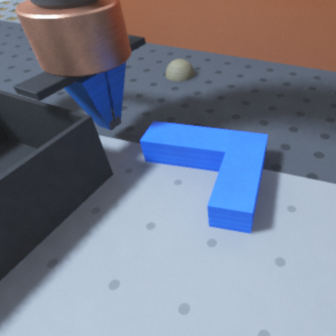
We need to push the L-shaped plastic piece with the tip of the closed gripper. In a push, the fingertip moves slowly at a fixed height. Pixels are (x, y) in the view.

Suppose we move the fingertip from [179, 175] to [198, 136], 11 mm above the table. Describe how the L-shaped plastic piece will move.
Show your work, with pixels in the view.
In the view, it goes mostly up.
The center of mass is at [215, 161].
The push's line passes left of the center of mass.
Pushing up, left of the center of mass, turns it clockwise.
Answer: It slides, and turns clockwise by about 35° (seen from above).
